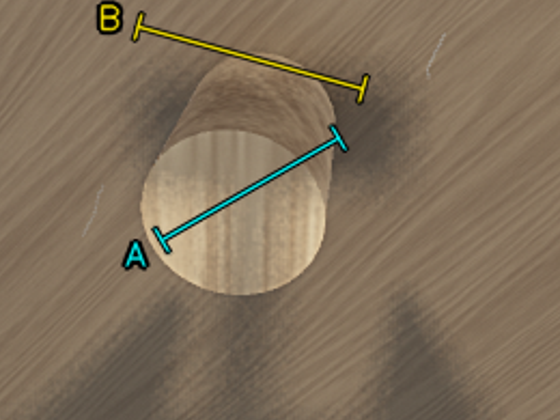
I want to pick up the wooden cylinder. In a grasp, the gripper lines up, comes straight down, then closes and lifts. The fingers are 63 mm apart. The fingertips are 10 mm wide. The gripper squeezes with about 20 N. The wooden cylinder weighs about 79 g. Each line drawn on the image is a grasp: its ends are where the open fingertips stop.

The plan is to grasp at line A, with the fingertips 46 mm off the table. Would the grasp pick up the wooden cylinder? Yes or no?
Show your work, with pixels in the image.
Open fingertips: (161, 240) and (338, 138)
Way in: clear.
The fingers overlap it by 25 mm from their tips.
Width at the pads: 48 mm
Once gripped, the pads press on it head-on.
Weight: about 79 g
Center of mass: (249, 165), 3 mm horizontally from the middle of where it's gripped
The pads can hold that.
Answer: Yes
